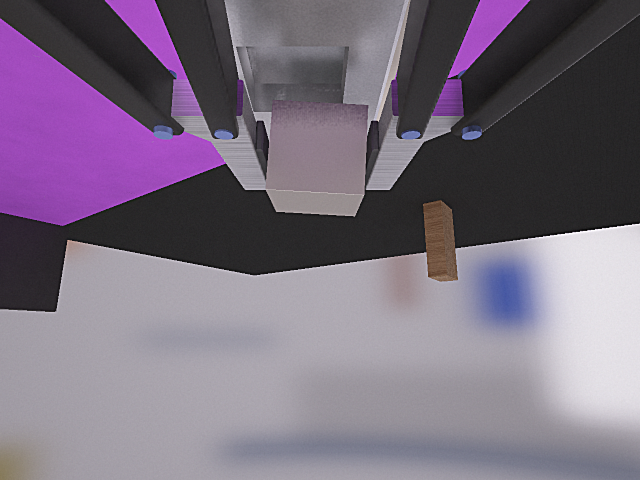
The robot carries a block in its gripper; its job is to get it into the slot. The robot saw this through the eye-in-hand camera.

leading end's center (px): x=320, y=123
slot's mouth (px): x=295, y=83
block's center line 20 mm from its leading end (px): x=316, y=176
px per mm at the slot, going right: 2.6
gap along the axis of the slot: 18.9 mm
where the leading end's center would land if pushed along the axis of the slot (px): x=320, y=78

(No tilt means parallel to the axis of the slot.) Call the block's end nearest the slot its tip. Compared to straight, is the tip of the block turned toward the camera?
Yes

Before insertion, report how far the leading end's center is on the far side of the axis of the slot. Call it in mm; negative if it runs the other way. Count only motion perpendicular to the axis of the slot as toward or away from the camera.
-2.9

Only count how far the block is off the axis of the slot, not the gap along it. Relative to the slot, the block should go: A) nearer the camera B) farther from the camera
B

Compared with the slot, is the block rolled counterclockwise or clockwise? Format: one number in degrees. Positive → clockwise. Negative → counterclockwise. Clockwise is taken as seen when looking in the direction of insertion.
0

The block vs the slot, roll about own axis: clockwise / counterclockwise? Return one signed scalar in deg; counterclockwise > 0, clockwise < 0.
0

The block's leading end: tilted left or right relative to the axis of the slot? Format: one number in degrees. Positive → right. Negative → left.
3

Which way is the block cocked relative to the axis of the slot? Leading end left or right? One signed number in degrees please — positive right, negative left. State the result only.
3
